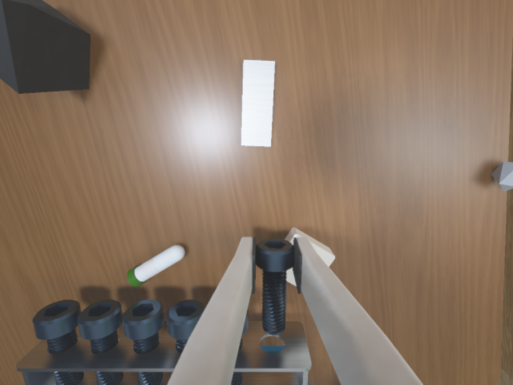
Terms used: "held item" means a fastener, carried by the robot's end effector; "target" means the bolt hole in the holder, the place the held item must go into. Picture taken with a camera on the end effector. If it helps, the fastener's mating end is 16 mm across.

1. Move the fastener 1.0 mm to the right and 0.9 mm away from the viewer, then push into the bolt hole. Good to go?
Not yet. That move goes the wrong way. Swing the fastener's tail end 2.2° toward the viewer, pivoting on its tip. Shift the fastener 1.0 mm to the left and 0.9 mm away from the viewer. Then push it straight in.
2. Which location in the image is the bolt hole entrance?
[272, 343]
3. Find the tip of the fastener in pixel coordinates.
[273, 327]
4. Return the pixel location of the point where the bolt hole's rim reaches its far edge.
[272, 333]
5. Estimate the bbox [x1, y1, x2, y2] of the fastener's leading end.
[263, 320, 284, 335]
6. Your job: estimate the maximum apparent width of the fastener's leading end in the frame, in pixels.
22 px
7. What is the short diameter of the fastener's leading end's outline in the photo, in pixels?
15 px
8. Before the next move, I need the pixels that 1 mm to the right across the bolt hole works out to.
1.5
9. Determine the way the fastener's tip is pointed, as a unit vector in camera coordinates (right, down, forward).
[0.00, 0.98, 0.18]
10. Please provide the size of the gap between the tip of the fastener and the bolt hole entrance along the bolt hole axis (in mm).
13.3 mm
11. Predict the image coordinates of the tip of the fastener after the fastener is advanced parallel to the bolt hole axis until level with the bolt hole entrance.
[273, 344]
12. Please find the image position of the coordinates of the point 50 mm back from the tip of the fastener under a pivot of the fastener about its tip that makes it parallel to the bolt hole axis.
[274, 258]
